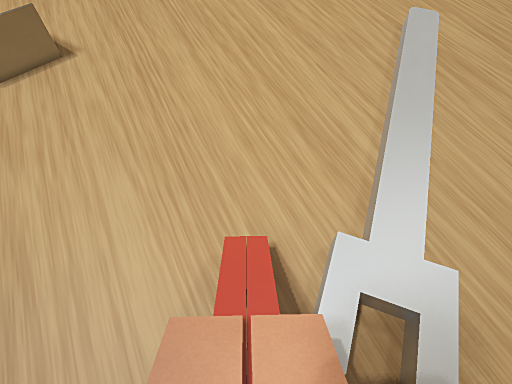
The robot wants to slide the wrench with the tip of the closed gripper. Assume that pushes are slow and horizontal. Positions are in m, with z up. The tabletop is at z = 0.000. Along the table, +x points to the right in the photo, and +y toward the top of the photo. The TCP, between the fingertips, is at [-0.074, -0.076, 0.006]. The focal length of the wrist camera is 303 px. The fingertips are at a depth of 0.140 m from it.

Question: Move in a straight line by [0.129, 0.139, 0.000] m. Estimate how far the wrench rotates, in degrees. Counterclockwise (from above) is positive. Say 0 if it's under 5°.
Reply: -7

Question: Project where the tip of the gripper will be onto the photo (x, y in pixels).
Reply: [428, 69]
